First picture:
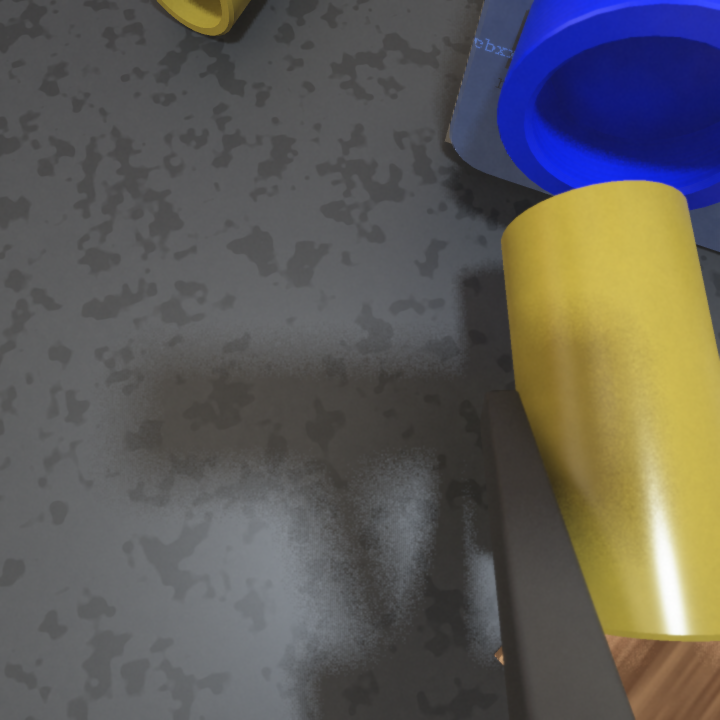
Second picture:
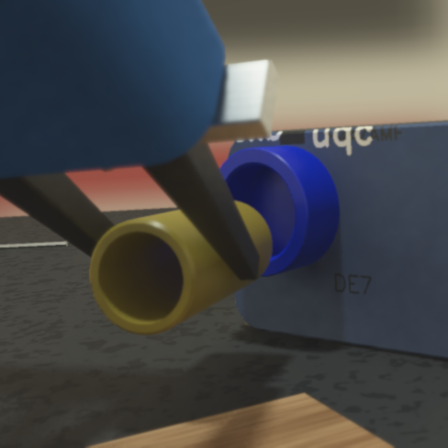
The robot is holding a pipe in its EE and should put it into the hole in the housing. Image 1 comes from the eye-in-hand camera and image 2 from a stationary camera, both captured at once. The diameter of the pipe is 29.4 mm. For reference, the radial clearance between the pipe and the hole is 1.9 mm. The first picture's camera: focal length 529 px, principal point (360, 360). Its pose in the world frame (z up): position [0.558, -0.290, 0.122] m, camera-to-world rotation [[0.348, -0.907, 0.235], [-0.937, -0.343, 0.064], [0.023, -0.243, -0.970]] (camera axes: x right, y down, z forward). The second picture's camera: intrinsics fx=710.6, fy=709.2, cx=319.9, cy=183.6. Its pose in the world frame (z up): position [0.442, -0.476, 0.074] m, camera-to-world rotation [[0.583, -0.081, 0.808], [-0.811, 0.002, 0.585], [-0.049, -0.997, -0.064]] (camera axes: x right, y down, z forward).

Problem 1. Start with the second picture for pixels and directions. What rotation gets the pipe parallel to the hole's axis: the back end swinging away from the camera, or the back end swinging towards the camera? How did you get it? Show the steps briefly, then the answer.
Tip at (230, 244)
50 mm back along its center line: (160, 270)
If it were straight, that would be at (105, 271)
The difference has a component of 43.7 px towards the camera
At about 2.39 px/mm, that's 43.7 / 2.39 = 18.3 mm
Its back end leans asin(18.3 / 50) = 21° that way, so its tip points away from the camera
So: Away
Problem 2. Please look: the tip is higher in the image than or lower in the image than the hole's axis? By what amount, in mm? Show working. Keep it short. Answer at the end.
Tip at (230, 244), hole at (255, 212)
Gap along the axis ≈ 13.5 mm
Pushed straight in, it lands at (256, 238)
Its miss has a component of 25.7 px down in the image
Scale that way ≈ 2.88 px/mm
Offset = 25.7 / 2.88 = 8.9 mm
So: 8.9 mm lower
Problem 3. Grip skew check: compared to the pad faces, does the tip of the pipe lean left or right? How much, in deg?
0°
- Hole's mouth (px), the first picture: (634, 132)
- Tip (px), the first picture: (588, 230)
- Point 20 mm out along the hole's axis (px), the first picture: (604, 238)
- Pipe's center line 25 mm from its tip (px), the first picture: (609, 371)
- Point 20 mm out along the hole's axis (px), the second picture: (214, 219)
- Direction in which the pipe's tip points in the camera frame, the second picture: [0.24, -0.05, 0.97]
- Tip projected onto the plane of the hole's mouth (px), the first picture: (607, 166)
